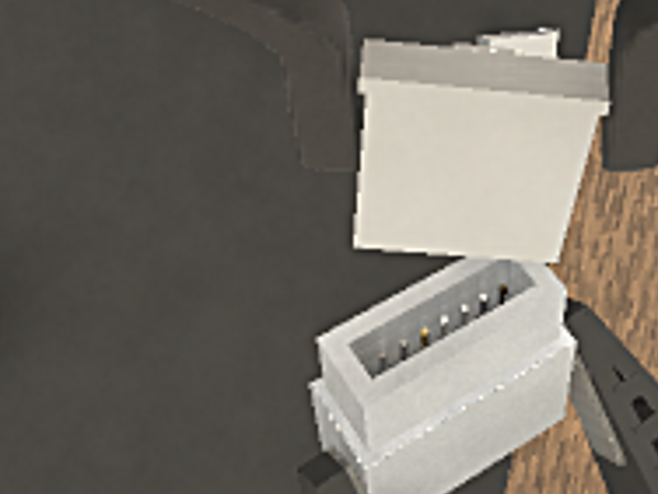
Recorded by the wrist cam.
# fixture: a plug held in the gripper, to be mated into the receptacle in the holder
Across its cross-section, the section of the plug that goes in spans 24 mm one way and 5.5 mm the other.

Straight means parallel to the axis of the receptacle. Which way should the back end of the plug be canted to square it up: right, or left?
It should be canted left.
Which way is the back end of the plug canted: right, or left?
It's canted right.
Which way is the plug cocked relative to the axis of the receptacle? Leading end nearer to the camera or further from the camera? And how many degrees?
Nearer, 4°
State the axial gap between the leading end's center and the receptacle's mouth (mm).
10.9 mm
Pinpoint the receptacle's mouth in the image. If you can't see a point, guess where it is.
[444, 313]
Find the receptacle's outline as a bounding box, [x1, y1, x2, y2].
[347, 252, 537, 379]
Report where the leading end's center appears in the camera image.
[456, 239]
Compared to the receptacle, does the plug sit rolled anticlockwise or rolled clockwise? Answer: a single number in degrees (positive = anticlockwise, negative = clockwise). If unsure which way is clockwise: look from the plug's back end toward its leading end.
-34
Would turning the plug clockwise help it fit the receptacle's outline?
No.
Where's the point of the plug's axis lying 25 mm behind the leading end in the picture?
[484, 83]
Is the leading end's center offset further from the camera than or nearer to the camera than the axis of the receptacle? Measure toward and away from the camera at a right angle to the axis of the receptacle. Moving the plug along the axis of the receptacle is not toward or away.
Further
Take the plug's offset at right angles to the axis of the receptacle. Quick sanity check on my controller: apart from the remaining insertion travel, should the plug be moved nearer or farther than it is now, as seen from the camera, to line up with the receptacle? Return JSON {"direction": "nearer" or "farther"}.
{"direction": "nearer"}
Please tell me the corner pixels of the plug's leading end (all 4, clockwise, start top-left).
[356, 213], [554, 229], [556, 265], [353, 248]
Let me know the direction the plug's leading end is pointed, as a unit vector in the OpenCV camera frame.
[-0.13, 0.71, 0.69]
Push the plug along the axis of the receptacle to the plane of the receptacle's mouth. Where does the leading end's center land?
[455, 290]
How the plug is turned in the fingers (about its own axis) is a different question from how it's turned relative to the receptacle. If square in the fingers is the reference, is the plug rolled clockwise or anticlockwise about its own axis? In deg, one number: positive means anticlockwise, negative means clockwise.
0
